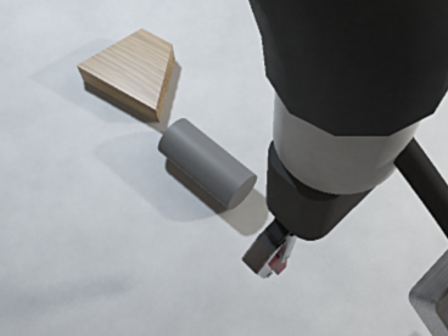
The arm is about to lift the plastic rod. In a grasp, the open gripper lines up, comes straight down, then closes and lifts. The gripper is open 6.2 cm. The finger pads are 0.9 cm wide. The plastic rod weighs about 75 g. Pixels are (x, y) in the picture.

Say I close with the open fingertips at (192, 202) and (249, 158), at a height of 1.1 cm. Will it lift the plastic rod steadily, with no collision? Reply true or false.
true
